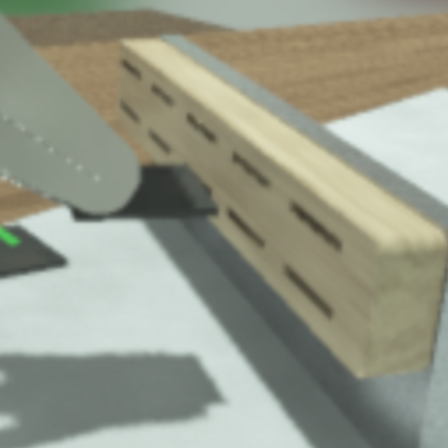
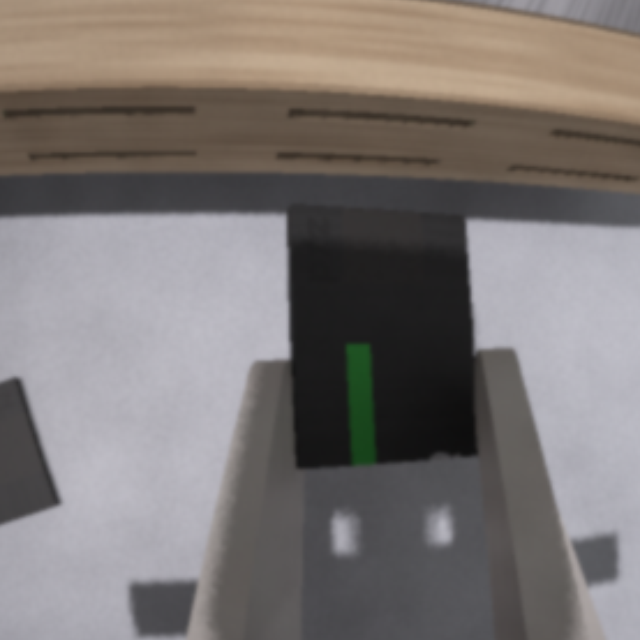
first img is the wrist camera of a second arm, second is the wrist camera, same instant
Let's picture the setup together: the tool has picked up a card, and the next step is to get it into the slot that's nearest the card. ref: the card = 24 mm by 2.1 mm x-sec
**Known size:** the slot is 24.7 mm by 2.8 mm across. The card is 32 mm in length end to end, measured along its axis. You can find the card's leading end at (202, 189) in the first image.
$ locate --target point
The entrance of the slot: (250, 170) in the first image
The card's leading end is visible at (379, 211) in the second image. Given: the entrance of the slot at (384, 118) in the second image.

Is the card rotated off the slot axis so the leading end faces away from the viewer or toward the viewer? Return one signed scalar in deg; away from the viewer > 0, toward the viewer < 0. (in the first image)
0
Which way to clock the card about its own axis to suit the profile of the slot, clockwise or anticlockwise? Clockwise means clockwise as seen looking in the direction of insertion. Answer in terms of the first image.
Anticlockwise
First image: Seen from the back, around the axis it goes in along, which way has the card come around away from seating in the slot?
Clockwise
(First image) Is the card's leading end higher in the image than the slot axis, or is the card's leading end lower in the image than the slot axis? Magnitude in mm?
Lower, 4.0 mm
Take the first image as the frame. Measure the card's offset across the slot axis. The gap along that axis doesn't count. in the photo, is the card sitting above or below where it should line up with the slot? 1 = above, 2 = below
2
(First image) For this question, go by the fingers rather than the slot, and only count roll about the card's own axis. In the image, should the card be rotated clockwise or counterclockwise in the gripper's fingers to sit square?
counterclockwise
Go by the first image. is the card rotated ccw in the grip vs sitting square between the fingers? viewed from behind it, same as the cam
no
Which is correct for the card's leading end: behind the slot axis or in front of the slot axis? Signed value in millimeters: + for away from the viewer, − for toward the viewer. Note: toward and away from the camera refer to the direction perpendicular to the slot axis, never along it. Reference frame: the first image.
1.4
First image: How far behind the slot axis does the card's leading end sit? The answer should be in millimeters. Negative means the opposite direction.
1.4
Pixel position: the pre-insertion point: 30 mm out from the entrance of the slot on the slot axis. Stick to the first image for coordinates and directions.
(124, 173)
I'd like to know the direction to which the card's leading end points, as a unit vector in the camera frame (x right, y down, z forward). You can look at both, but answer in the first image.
[0.91, -0.02, 0.41]
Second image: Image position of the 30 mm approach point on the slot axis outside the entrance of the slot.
(395, 351)
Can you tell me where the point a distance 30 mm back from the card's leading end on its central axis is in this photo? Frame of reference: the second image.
(390, 446)
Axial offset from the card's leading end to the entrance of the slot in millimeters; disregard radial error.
11.4 mm
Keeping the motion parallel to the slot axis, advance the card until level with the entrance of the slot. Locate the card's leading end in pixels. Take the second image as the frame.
(375, 131)
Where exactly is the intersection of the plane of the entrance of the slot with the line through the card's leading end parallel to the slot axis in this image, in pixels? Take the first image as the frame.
(248, 187)
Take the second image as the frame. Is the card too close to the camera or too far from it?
Too far
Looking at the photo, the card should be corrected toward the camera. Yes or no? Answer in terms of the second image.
Yes
